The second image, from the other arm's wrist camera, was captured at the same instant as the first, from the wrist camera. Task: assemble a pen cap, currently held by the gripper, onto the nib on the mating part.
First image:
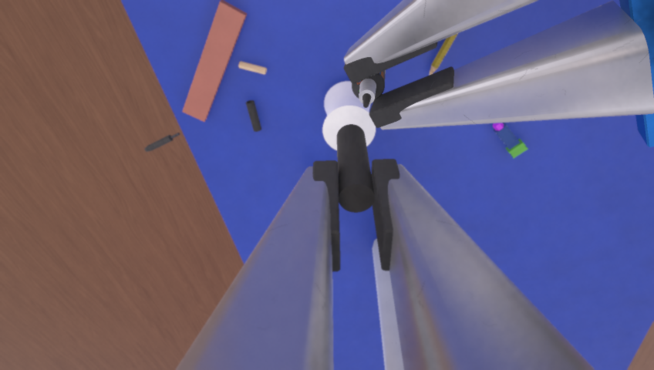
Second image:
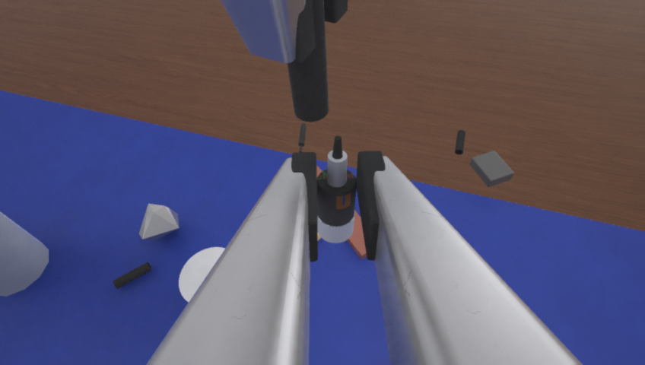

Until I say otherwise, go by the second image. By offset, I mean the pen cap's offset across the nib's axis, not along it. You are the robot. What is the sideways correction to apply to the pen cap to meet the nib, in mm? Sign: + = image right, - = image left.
+8 mm
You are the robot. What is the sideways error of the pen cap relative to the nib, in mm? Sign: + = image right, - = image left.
-8 mm
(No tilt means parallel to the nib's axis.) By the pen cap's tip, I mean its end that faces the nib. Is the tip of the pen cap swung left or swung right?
It's swung right.
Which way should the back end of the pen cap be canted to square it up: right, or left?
It should be canted right.
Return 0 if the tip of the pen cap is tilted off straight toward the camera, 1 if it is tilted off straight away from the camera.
1
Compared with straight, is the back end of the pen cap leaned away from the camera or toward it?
Toward the camera
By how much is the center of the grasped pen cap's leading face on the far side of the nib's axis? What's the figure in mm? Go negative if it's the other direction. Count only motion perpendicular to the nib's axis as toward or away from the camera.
10
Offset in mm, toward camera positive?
-10 mm
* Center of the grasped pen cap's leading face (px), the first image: (350, 136)
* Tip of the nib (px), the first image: (365, 105)
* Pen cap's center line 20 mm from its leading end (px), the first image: (353, 165)
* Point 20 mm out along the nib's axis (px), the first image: (362, 132)
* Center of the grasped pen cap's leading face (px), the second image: (311, 110)
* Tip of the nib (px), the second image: (338, 137)
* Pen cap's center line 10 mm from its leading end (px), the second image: (309, 83)
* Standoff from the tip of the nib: 3 mm
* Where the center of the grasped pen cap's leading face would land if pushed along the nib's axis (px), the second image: (311, 117)
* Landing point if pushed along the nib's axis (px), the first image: (351, 133)
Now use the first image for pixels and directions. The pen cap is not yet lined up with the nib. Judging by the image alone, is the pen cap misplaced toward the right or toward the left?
Toward the left
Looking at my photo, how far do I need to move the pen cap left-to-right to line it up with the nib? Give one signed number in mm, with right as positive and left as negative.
+4 mm
